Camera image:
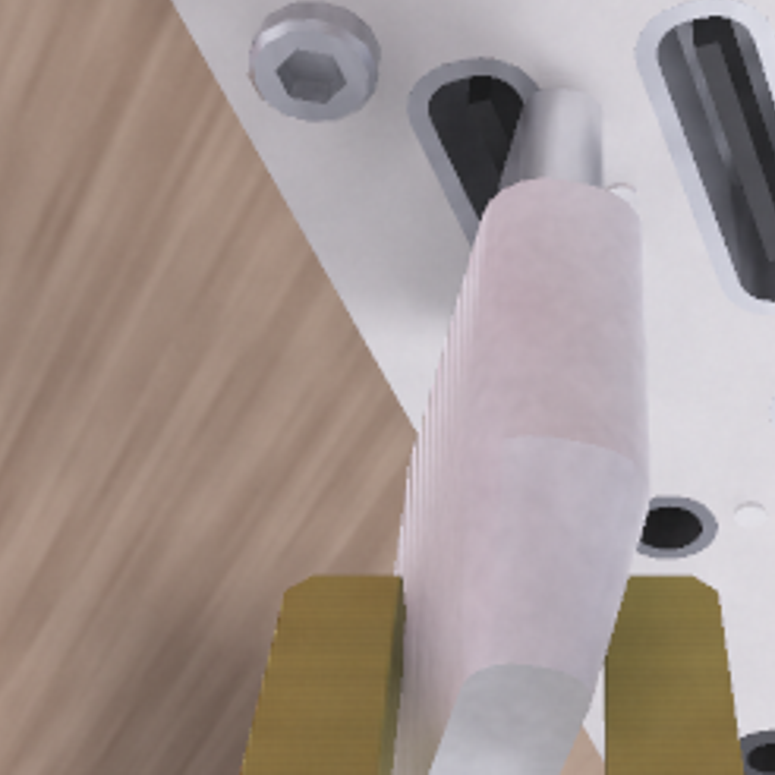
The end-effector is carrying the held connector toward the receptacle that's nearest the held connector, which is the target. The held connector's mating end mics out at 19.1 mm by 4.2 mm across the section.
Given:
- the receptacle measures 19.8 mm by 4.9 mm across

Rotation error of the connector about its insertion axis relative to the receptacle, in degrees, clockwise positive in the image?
+32
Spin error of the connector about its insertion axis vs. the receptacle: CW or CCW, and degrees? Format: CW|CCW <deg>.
CW 32
